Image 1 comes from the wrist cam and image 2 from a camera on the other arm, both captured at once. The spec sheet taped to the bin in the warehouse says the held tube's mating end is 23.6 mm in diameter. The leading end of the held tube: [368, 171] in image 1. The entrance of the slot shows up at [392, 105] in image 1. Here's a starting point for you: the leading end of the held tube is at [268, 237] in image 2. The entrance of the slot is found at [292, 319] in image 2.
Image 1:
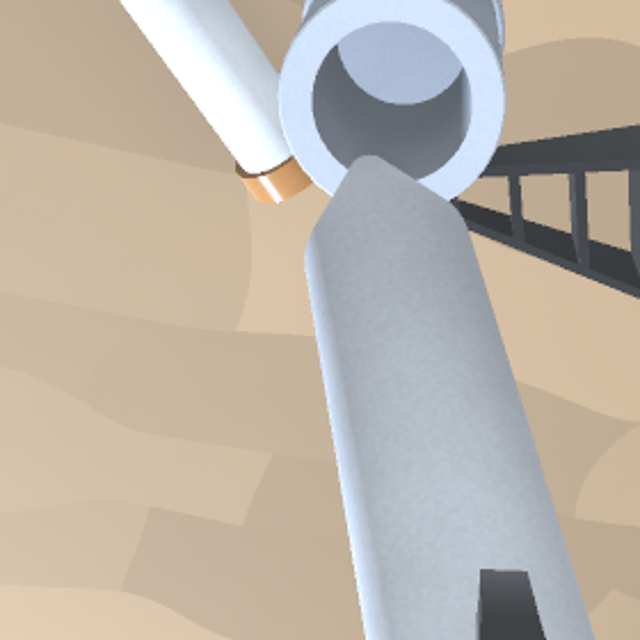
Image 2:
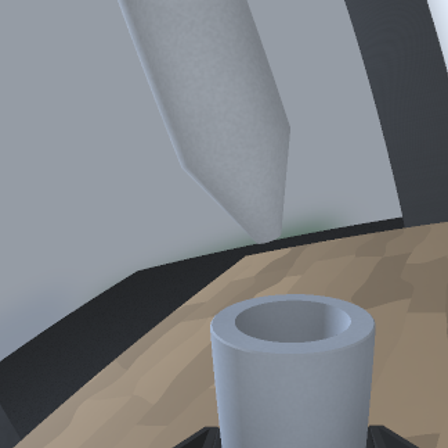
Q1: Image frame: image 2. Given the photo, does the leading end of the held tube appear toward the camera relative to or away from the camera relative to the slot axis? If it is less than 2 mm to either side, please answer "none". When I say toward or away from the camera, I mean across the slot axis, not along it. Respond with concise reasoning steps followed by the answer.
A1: Image 2: tip at [268, 237], slot at [292, 319]
Image 1: tip at [368, 171], slot at [392, 105]
Let g be the gap along the axis, d the offset away from image 2's camera, and s the offset to the right in image 2
s ≈ -5.1 mm
In image 2 it looks 17.7 mm out along the axis: 0.93 g + 0.36 d + 0.01 s = 17.7
In image 1 it looks -1.9 mm across the axis (right is positive): -0.95 d - 0.31 s = -1.9
Solving: g = 17.7 mm, d = 3.7 mm
Answer: Away
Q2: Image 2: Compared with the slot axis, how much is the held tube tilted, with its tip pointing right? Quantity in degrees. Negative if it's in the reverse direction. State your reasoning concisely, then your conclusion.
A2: Tip at [268, 237]
50 mm back along its center line: [188, 17]
If it were straight, that would be at [266, 10]
The difference has a component of 74.1 px left
At about 4.95 px/mm, that's 74.1 / 4.95 = 15.0 mm
Its tail end leans asin(15.0 / 50) = 17° that way, so its tip points right
Answer: 17
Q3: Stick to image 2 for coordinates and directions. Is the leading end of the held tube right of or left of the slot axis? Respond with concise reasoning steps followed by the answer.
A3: Tip at [268, 237], slot at [292, 319]
Gap along the axis ≈ 17.6 mm
Pushed straight in, it lands at [270, 313]
Its miss has a component of 22.5 px left
Scale that way ≈ 4.43 px/mm
Offset = 22.5 / 4.43 = 5.1 mm
Answer: Left
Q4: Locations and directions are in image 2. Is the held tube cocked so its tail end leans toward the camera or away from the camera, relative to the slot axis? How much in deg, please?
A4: Toward, 8°
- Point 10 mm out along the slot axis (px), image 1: [389, 121]
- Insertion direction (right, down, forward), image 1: [0.01, -0.51, 0.86]
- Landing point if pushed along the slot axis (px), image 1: [374, 139]
